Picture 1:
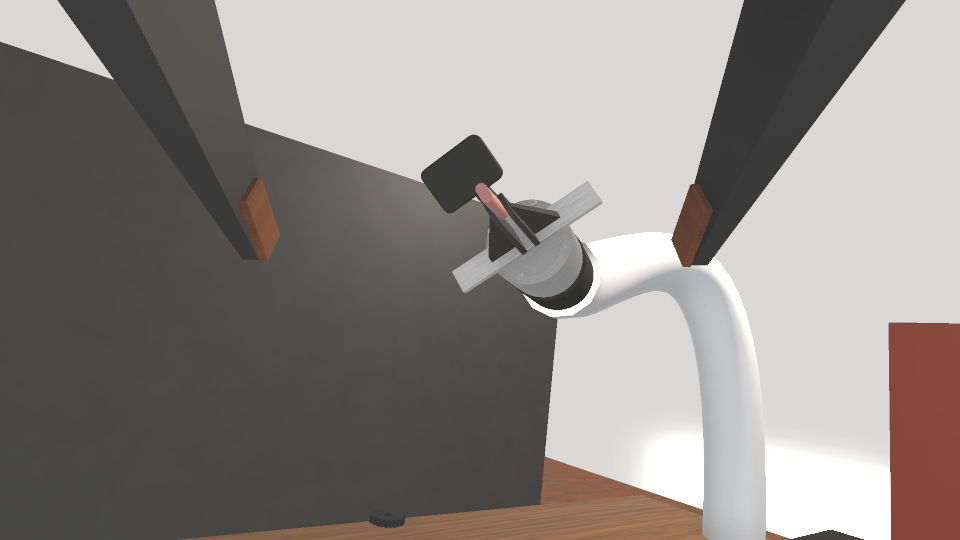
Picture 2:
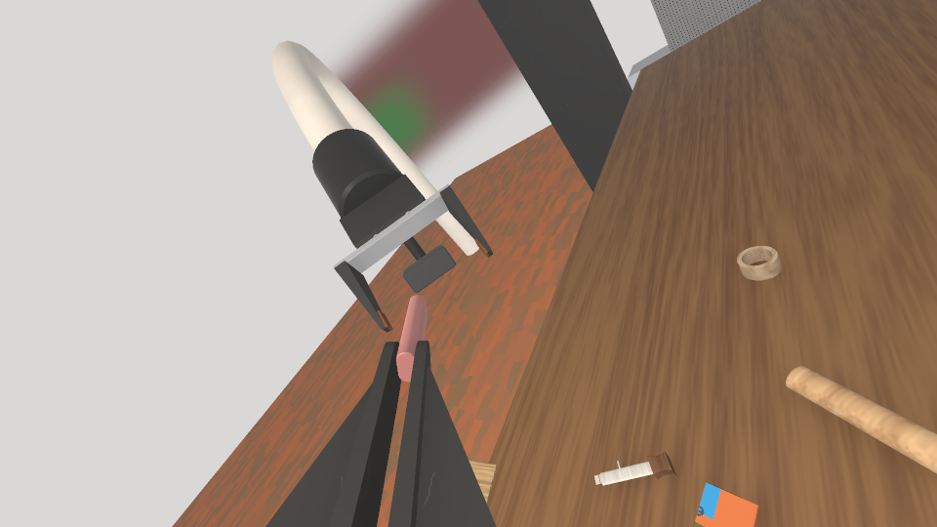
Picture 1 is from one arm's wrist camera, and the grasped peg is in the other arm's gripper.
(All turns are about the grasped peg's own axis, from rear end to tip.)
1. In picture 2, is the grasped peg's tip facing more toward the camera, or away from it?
Away
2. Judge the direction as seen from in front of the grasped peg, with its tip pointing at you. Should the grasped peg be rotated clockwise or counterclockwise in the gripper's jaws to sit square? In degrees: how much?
0°
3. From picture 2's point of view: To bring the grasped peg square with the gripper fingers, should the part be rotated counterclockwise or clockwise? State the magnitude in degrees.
0°
